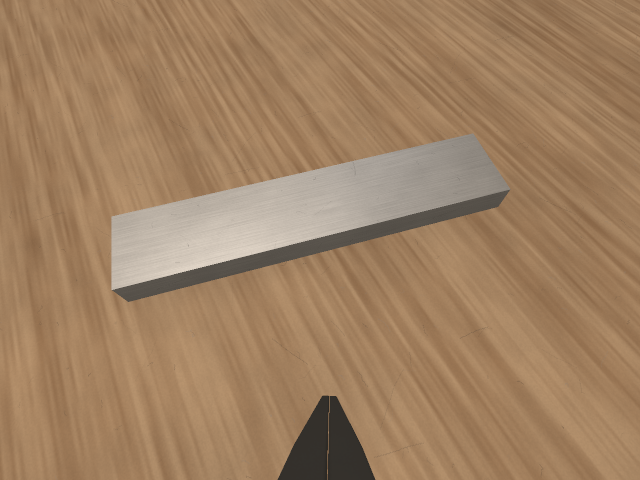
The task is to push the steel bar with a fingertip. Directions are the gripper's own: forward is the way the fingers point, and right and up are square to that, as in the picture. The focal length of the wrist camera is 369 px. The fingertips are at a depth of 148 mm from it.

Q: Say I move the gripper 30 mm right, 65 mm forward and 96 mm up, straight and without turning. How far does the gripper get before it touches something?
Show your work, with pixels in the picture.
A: Path of the gripper's tip: (329, 400) to (398, 143)
Height above the table: 9 mm to 36 mm
Nothing is in the way.
Answer: All the way

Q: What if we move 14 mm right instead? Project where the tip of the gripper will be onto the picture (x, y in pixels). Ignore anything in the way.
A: (364, 401)
